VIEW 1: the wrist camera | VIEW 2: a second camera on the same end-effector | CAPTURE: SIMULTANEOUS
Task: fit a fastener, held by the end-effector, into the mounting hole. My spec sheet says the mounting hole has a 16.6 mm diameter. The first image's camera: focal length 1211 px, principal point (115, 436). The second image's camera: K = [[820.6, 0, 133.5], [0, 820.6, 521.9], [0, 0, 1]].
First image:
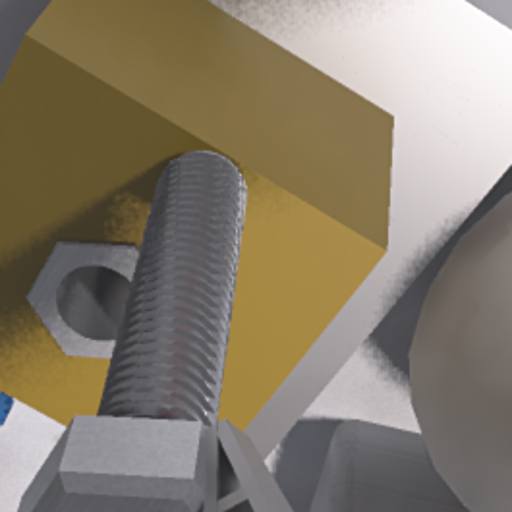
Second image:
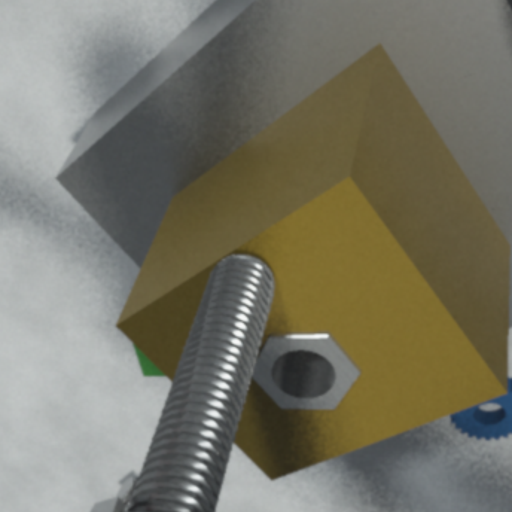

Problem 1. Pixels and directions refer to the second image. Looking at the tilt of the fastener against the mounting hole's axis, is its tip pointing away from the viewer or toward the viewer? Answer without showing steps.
Away
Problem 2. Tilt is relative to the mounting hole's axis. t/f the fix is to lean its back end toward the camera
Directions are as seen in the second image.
false
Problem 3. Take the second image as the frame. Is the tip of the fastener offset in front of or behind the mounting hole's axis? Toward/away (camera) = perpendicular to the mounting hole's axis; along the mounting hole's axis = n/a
In front
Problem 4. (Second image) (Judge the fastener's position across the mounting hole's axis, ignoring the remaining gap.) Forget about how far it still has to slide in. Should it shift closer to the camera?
No
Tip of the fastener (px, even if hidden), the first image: (201, 191)
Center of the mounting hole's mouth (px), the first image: (98, 303)
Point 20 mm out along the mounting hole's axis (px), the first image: (74, 360)
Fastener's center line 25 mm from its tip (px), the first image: (188, 258)
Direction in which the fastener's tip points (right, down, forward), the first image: [0.14, -0.59, 0.79]
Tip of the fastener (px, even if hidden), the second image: (242, 282)
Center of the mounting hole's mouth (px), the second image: (303, 374)
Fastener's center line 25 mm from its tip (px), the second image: (222, 346)
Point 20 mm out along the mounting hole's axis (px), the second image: (290, 429)
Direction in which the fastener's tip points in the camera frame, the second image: [0.26, -0.74, 0.62]
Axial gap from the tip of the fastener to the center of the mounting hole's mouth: 1 mm
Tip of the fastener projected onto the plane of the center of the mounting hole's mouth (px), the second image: (243, 280)
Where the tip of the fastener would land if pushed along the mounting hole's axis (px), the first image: (202, 189)
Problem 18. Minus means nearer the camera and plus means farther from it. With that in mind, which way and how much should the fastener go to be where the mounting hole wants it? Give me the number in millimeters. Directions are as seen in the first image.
+30 mm
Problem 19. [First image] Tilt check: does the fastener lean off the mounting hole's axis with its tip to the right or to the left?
Left
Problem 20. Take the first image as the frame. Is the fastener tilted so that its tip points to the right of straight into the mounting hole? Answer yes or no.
no
